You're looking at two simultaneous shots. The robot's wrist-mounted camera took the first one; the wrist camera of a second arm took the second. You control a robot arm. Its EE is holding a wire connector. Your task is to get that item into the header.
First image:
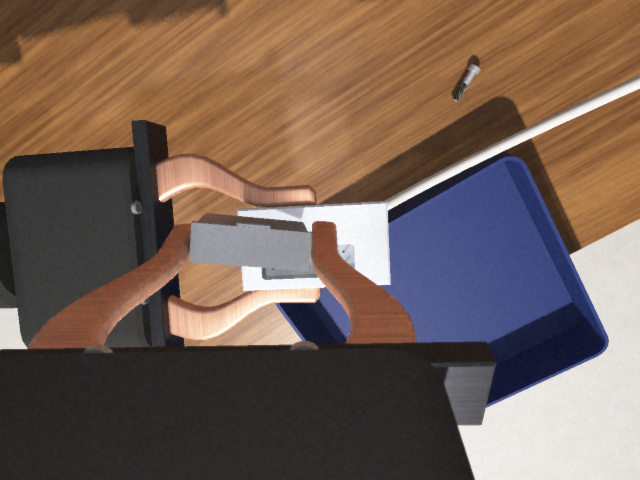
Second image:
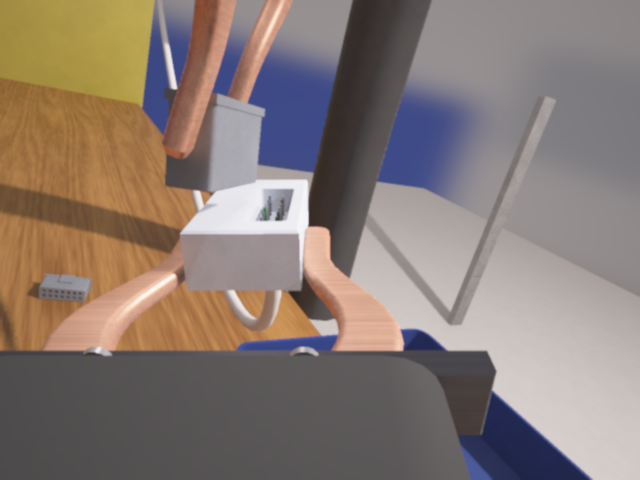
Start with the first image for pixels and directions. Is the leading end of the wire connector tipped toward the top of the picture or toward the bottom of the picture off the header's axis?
up
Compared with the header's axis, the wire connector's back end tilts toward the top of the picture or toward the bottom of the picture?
down
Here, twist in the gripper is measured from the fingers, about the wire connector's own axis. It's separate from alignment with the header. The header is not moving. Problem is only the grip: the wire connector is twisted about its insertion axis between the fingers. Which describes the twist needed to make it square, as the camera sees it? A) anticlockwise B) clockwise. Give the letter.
A
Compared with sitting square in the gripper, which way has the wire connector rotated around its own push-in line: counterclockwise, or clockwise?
It has rotated clockwise, by 7 degrees.
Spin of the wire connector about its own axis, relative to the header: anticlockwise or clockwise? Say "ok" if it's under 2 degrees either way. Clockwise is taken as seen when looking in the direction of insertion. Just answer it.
clockwise
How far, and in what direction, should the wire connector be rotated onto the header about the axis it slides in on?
9 degrees counterclockwise
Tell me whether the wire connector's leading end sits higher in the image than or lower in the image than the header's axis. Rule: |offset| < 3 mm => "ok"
higher
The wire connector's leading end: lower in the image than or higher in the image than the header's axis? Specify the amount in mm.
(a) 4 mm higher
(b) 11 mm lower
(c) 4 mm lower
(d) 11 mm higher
d
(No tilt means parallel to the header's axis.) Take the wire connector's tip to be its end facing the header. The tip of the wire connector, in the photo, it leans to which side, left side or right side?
left
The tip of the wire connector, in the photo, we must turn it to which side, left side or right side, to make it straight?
right
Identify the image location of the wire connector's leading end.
(253, 233)
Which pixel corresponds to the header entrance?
(307, 262)
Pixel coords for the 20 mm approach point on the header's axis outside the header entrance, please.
(302, 271)
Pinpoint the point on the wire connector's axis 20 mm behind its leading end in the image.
(251, 247)
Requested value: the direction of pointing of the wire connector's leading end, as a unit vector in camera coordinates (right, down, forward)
[-0.11, -0.21, 0.97]
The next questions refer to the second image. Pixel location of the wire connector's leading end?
(216, 184)
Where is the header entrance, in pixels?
(271, 202)
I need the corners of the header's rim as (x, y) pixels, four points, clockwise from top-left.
(259, 188), (294, 188), (286, 221), (242, 221)
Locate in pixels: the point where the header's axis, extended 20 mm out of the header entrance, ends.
(268, 132)
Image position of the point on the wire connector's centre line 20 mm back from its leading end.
(221, 100)
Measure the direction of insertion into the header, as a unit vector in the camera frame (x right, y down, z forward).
[0.01, 0.93, 0.36]
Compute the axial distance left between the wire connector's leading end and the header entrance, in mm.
10 mm
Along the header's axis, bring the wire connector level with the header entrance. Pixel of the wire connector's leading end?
(219, 221)
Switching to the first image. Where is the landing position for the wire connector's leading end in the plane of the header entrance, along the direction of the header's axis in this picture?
(259, 231)
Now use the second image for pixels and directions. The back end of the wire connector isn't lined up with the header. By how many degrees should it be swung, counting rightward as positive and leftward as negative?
-9°
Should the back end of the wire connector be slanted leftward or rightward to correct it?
It should be slanted leftward.
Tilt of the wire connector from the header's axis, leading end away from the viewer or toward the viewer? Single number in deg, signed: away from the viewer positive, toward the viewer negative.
-8
